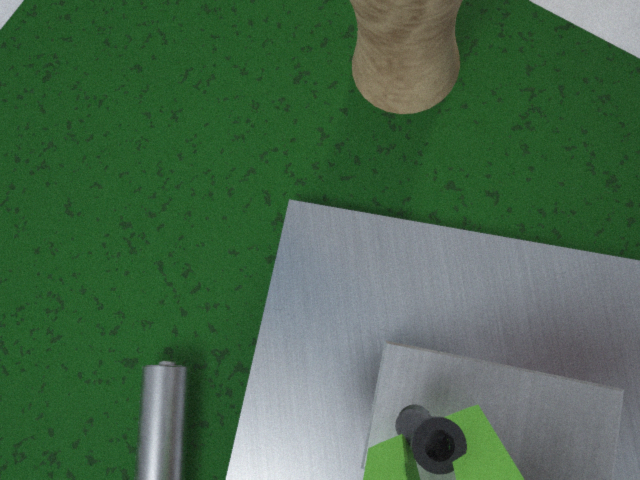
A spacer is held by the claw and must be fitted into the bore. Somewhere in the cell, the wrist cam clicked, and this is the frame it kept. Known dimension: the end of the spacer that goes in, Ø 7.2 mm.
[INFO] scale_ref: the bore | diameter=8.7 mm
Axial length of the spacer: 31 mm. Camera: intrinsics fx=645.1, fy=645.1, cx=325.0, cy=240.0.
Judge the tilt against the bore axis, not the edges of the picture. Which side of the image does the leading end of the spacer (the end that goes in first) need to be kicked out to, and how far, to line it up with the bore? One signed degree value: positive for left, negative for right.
-8°
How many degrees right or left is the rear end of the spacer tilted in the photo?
8° right.
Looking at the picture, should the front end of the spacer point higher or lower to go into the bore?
lower
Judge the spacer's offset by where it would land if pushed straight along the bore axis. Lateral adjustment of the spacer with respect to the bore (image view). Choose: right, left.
Right
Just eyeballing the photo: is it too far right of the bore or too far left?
It's too far left.
